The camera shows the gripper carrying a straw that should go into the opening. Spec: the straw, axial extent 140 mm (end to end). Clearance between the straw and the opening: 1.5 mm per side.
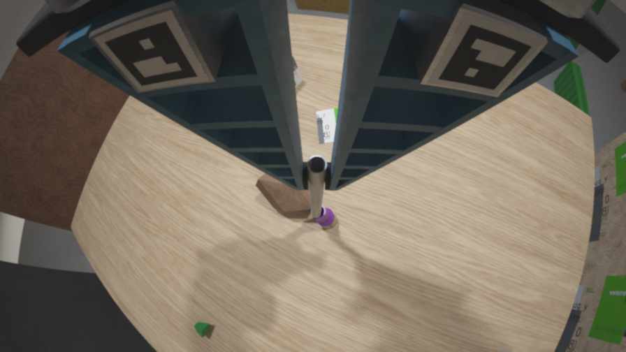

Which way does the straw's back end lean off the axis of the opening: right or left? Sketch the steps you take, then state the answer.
Tip at (316, 213)
50 mm back along its center line: (316, 203)
If it were straight, that would be at (303, 203)
The difference has a component of 12.5 px right
At about 1.21 px/mm, that's 12.5 / 1.21 = 10.3 mm
Its back end leans asin(10.3 / 50) = 12° that way, so its tip points left
Answer: Right
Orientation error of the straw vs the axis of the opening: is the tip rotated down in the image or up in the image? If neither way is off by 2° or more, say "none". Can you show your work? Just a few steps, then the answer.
Tip at (316, 213)
50 mm back along its center line: (316, 203)
If it were straight, that would be at (303, 203)
The difference has a component of 0.7 px down in the image
At about 1.21 px/mm, that's 0.7 / 1.21 = 0.6 mm
Its back end leans asin(0.6 / 50) = 1° that way, so its tip points up in the image
Answer: none
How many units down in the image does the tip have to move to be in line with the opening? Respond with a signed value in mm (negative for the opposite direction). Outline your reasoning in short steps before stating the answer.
Tip at (316, 213), opening at (318, 211)
Gap along the axis ≈ 1.7 mm
Pushed straight in, it lands at (316, 213)
Its miss has a component of 2.2 px down in the image
Scale that way ≈ 0.98 px/mm
Offset = 2.2 / 0.98 = 2.2 mm
Answer: -2.2
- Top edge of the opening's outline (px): (318, 205)
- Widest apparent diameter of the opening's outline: 12 px
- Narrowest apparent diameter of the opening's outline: 11 px
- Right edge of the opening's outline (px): (324, 211)
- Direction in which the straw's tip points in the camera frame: [0.01, 0.29, 0.96]
